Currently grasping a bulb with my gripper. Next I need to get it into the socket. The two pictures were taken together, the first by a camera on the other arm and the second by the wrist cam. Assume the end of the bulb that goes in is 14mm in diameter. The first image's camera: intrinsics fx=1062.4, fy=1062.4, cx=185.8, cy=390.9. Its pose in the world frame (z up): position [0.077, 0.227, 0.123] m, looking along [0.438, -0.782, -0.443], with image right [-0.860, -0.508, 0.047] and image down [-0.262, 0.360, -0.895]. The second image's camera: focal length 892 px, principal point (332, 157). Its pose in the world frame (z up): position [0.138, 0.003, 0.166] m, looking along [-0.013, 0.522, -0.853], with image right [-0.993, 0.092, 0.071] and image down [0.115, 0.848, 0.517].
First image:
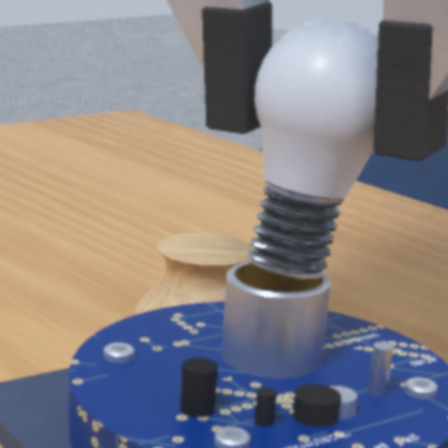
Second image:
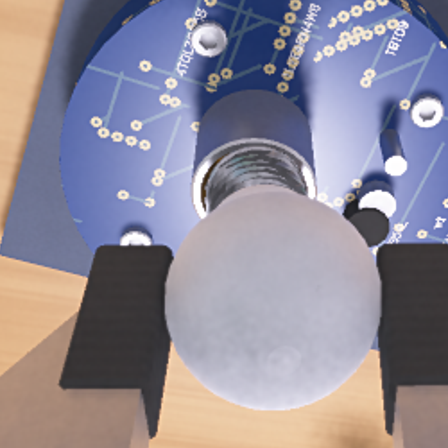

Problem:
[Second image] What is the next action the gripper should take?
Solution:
Swing the bulb's tail end 4° left and 9° away from the camera, pivoting on its leading end. Move the bulb 2 mm away from the camera. Then slide it straight in.

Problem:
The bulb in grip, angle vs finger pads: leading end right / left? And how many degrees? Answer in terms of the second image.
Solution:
7° left
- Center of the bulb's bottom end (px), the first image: (285, 267)
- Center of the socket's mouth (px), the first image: (278, 276)
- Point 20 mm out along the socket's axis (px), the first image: (289, 159)
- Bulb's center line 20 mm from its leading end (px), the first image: (314, 150)
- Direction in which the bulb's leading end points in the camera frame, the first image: [-0.20, 0.91, 0.36]
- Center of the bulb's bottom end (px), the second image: (255, 190)
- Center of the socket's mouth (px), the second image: (254, 194)
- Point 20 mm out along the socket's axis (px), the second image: (253, 285)
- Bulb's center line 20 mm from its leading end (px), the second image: (267, 259)
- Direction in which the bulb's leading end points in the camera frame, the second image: [-0.15, -0.37, 0.92]
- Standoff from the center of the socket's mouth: 1 mm
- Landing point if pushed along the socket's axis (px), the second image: (255, 185)
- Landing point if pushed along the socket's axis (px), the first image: (284, 274)
